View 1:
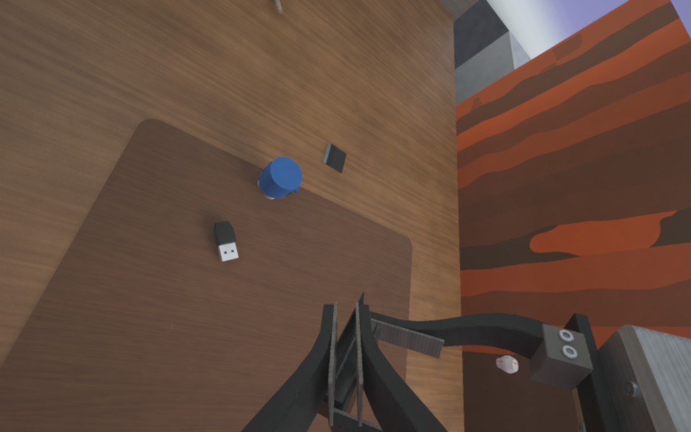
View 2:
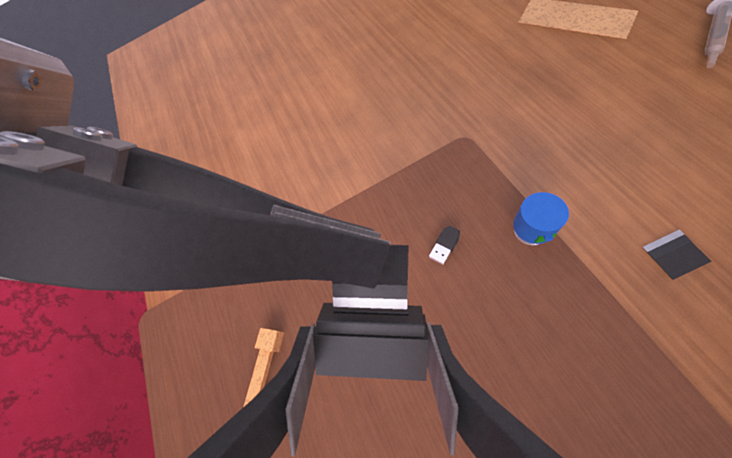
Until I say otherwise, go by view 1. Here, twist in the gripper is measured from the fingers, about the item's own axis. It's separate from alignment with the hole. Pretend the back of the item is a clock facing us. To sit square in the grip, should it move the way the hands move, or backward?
It should move backward, 25°.

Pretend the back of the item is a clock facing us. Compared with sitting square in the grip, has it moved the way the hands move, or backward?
It has moved the way the hands move, 25°.

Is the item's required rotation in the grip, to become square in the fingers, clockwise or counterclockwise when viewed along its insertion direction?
Counterclockwise
